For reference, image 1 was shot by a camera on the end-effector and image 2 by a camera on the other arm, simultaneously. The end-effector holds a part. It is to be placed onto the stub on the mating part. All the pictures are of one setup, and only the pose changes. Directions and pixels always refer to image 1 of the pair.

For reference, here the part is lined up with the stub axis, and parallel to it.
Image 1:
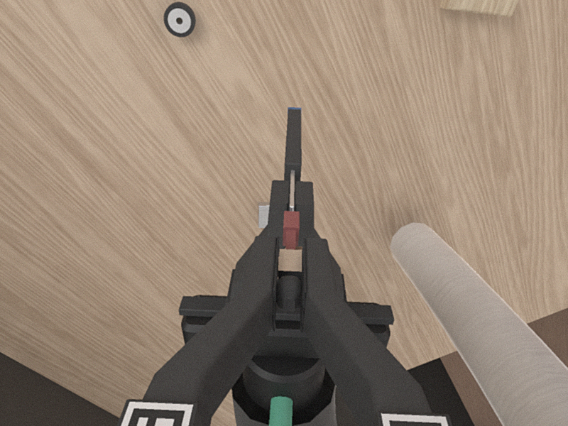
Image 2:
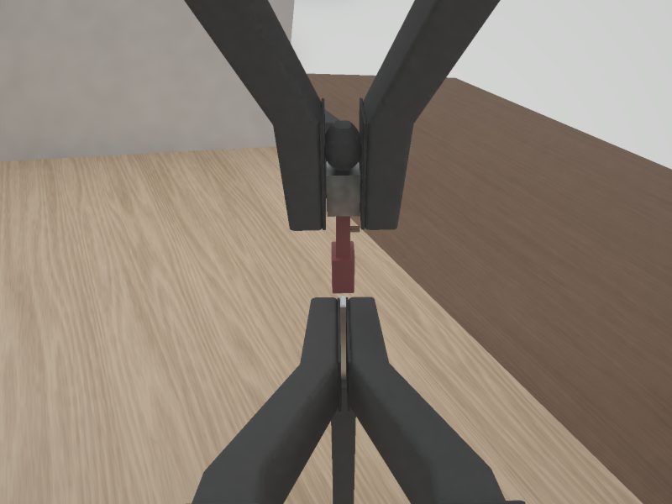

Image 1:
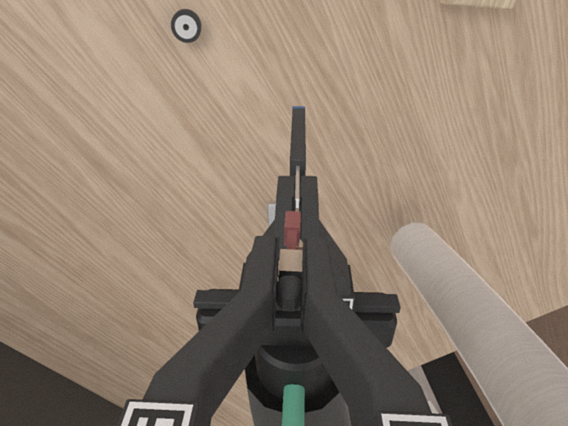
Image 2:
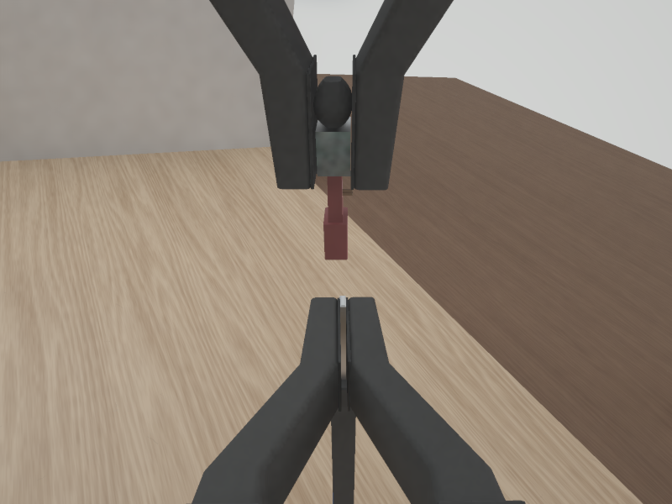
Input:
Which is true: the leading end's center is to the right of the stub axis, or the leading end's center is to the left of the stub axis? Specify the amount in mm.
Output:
2 mm left

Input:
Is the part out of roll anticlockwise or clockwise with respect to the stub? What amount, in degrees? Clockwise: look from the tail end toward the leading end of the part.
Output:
2° clockwise

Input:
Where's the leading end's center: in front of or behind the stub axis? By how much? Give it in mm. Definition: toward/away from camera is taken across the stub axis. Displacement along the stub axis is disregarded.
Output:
3 mm in front

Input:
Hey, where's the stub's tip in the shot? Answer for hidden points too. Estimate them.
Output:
(297, 204)

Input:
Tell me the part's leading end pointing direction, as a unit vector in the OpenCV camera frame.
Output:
[0.05, -0.58, 0.81]

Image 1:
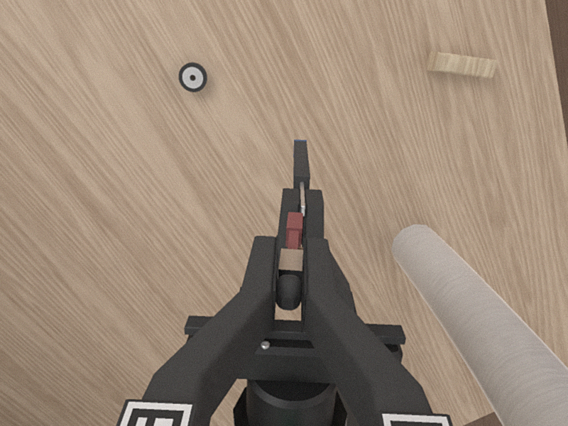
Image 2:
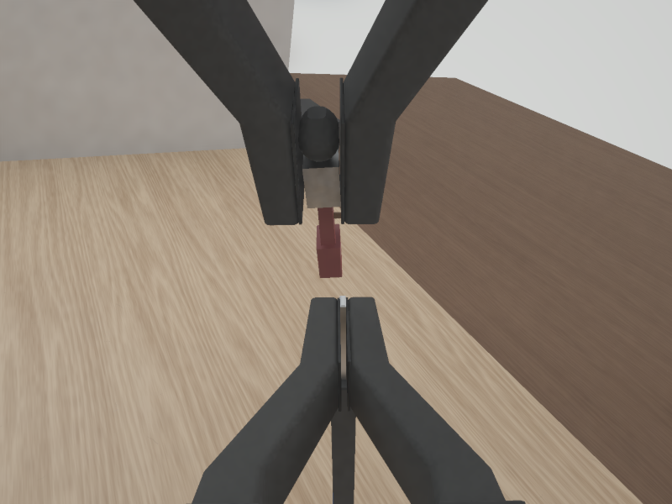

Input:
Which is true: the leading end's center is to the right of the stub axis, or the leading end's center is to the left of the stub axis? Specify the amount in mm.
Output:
4 mm left

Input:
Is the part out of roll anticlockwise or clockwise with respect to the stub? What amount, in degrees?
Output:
0°

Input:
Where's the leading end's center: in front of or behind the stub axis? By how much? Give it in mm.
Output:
1 mm in front

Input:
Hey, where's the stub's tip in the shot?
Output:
(302, 211)

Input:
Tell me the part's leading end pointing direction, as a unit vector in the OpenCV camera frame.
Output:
[0.08, -0.56, 0.82]
